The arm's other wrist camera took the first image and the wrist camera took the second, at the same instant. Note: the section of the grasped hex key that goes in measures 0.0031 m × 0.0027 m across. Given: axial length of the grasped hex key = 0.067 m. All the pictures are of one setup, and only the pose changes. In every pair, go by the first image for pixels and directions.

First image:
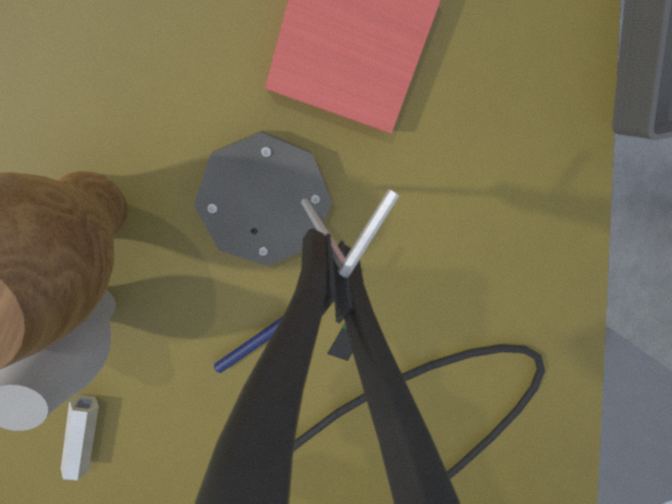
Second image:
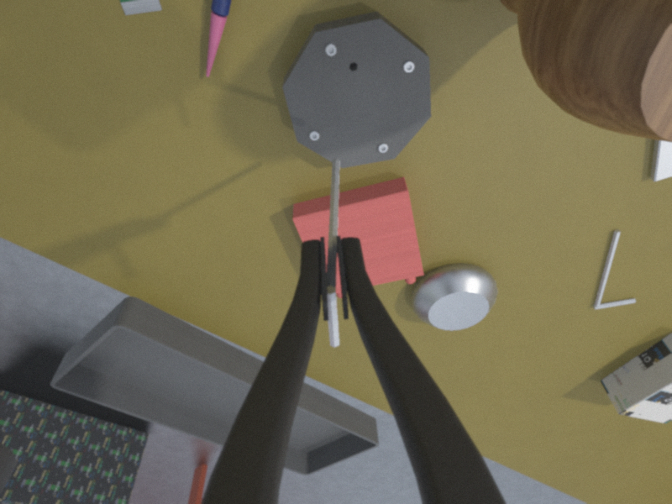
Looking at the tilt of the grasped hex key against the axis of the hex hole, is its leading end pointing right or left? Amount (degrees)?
Left, 4 degrees
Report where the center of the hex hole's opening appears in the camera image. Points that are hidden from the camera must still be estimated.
(254, 231)
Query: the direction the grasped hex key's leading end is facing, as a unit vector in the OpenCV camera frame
[-0.23, -0.37, 0.90]

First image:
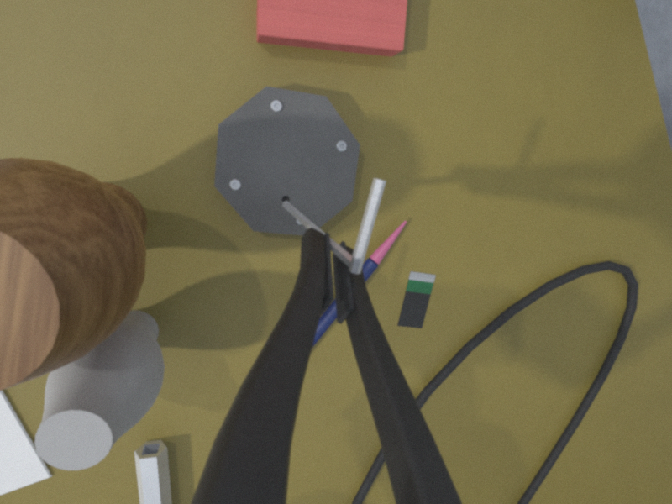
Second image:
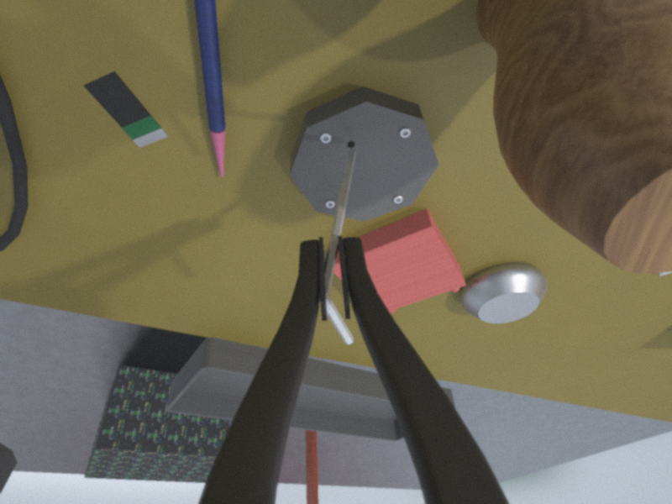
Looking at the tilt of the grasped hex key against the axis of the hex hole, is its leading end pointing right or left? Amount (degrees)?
Left, 10 degrees
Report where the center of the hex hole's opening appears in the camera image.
(285, 199)
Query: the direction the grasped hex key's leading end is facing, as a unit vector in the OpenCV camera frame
[-0.38, -0.34, 0.86]

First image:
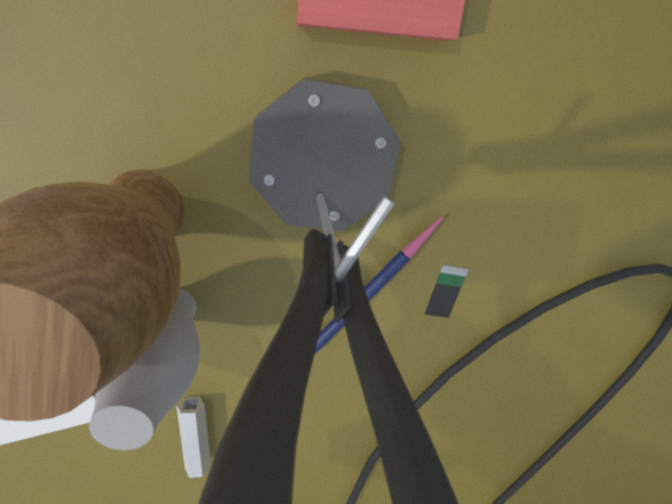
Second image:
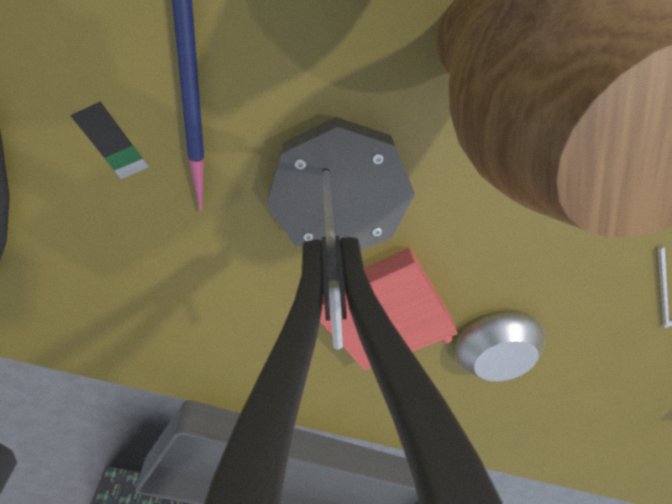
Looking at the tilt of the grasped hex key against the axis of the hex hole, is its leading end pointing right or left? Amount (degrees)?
0 degrees
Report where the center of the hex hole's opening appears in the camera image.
(319, 195)
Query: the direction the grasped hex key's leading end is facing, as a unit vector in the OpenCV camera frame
[-0.11, -0.42, 0.90]

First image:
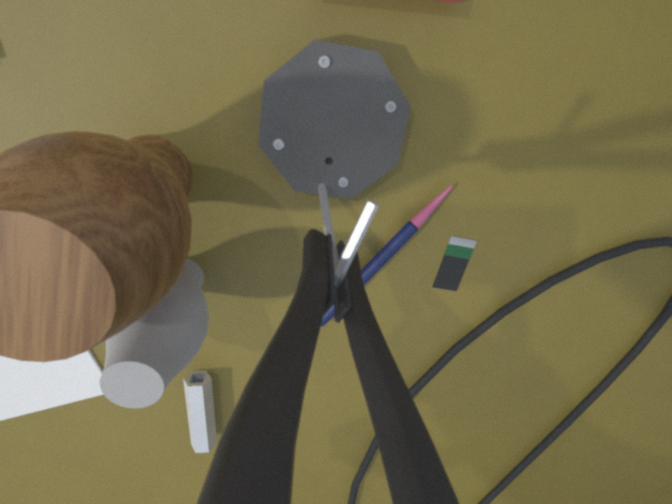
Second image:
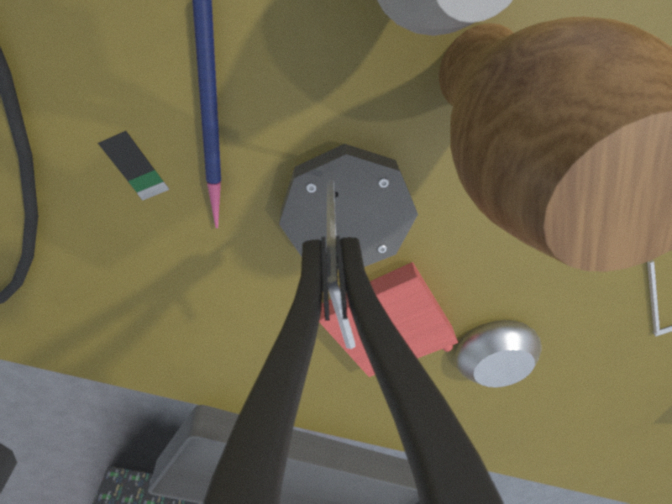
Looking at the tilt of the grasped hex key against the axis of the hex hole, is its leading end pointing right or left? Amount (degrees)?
Right, 3 degrees
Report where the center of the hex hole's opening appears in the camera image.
(328, 161)
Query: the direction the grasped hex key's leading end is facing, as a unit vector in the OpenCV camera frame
[-0.09, -0.50, 0.86]

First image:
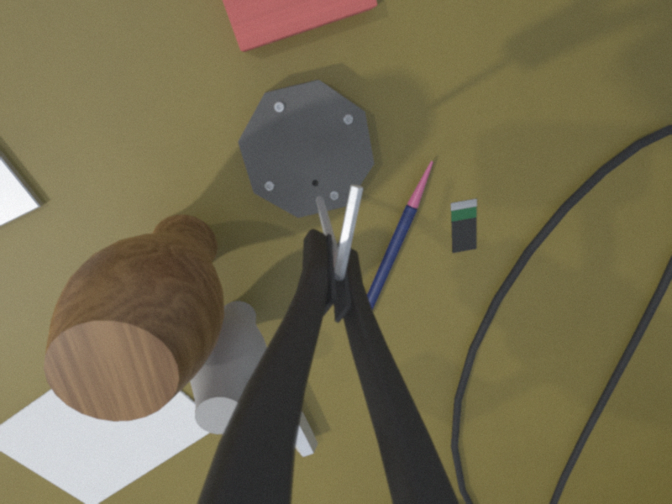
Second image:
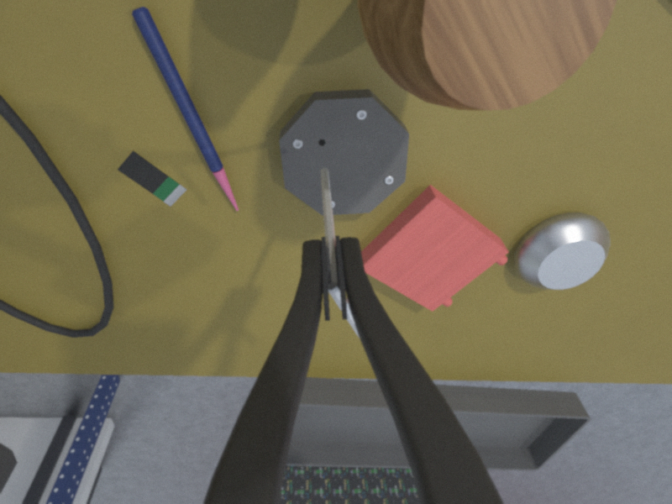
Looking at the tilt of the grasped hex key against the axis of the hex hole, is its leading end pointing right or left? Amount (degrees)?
0 degrees
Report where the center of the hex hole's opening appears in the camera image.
(315, 183)
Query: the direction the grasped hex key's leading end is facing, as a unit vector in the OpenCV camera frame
[-0.11, -0.40, 0.91]

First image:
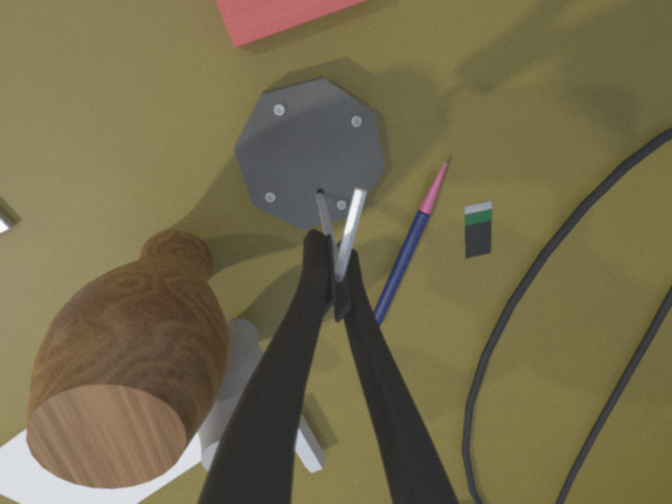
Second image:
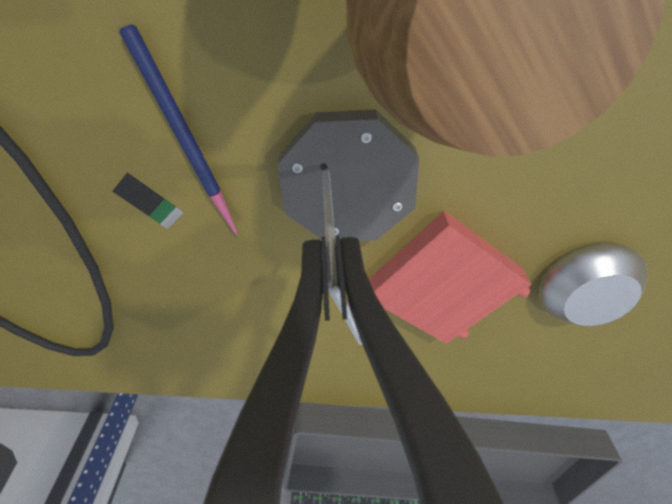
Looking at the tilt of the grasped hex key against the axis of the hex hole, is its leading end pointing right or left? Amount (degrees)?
Right, 2 degrees
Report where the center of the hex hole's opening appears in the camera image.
(320, 192)
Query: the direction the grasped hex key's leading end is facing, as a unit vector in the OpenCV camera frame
[-0.11, -0.42, 0.90]
